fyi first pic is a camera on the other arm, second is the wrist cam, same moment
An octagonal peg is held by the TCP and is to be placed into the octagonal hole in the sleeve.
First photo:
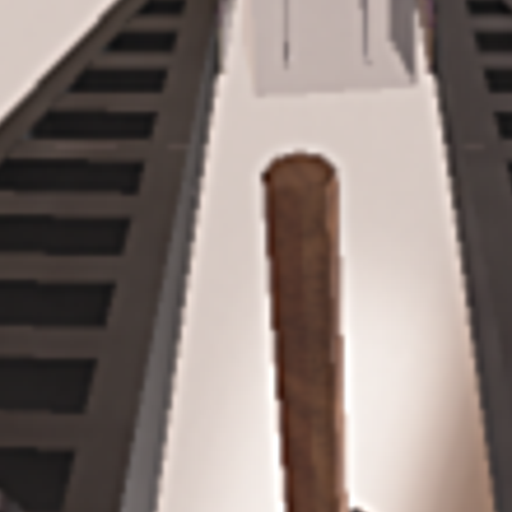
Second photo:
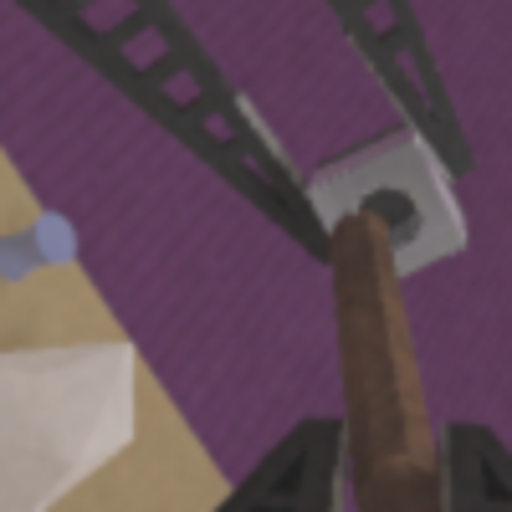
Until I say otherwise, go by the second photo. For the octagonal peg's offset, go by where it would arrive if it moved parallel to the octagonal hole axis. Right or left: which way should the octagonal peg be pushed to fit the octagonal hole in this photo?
It should be pushed to the right.
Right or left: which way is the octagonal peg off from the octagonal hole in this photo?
It's off to the left.
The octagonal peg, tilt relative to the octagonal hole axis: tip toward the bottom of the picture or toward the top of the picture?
Up
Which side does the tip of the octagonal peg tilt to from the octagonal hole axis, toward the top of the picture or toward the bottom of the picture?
Up
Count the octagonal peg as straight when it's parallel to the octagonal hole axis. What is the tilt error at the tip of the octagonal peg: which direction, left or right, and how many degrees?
Left, 5°
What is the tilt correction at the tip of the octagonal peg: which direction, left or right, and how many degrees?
Right, 5°
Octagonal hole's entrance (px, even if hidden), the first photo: (325, 65)
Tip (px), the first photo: (299, 168)
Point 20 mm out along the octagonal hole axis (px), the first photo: (328, 207)
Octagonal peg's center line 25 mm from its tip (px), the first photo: (306, 321)
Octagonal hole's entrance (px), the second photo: (386, 218)
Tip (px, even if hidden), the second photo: (359, 238)
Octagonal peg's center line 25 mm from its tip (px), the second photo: (367, 293)
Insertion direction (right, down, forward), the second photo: [0.04, -0.32, 0.95]
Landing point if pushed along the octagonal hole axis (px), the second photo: (362, 221)
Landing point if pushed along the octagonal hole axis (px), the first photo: (297, 71)
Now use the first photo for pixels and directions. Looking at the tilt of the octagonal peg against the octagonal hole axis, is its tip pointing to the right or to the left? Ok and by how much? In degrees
1 deg left
